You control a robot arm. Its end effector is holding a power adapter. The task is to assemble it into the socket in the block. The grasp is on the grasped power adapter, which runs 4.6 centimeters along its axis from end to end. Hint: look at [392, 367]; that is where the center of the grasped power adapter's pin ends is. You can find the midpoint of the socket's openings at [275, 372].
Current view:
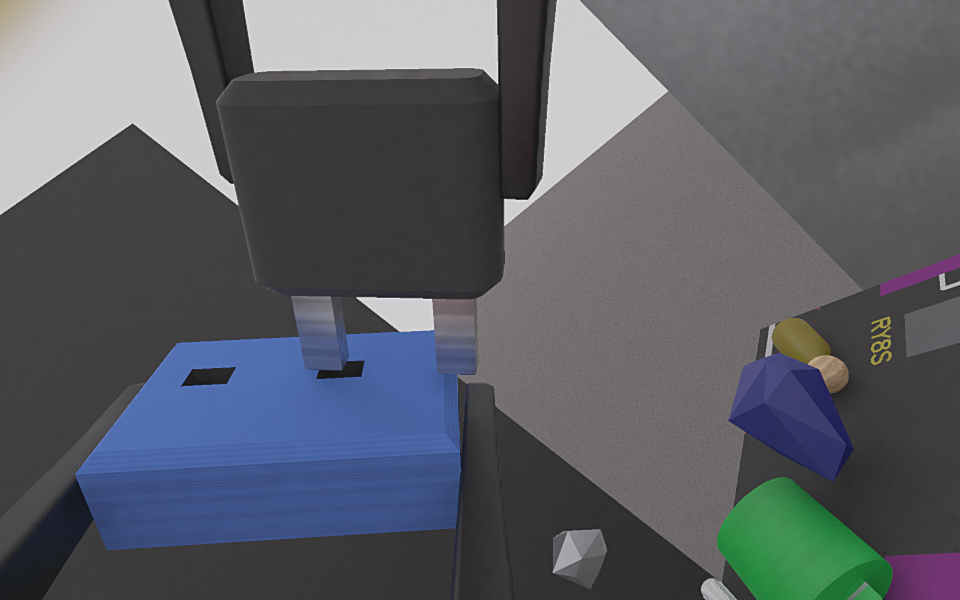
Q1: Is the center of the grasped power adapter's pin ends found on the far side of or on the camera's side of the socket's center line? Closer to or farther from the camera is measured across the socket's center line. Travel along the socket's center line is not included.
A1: camera's side
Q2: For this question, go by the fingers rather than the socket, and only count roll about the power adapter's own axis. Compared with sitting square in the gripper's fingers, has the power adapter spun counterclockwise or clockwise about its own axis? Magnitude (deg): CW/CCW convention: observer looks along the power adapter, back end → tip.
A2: 8.7 degrees counterclockwise
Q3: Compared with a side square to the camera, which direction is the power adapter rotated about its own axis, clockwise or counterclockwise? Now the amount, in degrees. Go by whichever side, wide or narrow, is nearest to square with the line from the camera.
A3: 16.1 degrees clockwise
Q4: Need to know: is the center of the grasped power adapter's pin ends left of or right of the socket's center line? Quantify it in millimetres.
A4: 18.9 mm right
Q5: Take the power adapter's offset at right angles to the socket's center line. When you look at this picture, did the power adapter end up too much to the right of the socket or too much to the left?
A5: right
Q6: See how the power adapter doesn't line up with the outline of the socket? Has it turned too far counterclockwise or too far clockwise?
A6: clockwise
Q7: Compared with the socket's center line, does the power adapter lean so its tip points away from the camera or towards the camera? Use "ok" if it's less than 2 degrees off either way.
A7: ok
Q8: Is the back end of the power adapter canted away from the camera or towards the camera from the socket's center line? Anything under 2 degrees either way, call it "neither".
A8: neither
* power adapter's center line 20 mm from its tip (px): [380, 256]
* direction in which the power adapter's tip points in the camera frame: [0.02, 0.89, 0.46]
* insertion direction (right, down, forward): [0.03, 0.90, 0.44]
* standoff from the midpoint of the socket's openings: 1.3 mm
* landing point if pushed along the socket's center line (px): [393, 374]
